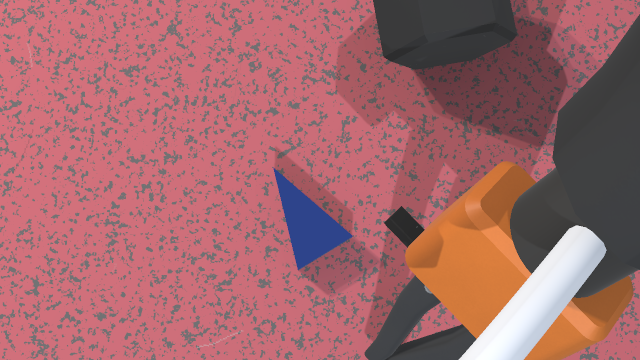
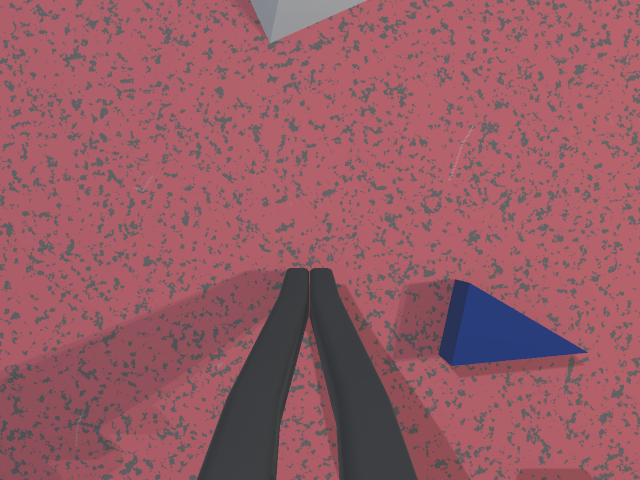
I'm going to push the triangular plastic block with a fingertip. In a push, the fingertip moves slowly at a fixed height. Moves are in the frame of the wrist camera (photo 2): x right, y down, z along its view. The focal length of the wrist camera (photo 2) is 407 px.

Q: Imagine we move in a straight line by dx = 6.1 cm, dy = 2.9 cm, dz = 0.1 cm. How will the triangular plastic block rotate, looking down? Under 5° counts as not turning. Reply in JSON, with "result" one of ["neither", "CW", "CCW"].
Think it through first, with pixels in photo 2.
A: The push goes from (309, 281) to (462, 354).
In photo 2, it goes mostly right.
The center of mass is at (494, 329).
The push's line passes below the center of mass.
Pushing right, below the center of mass, turns it counterclockwise.
Answer: {"result": "CCW"}
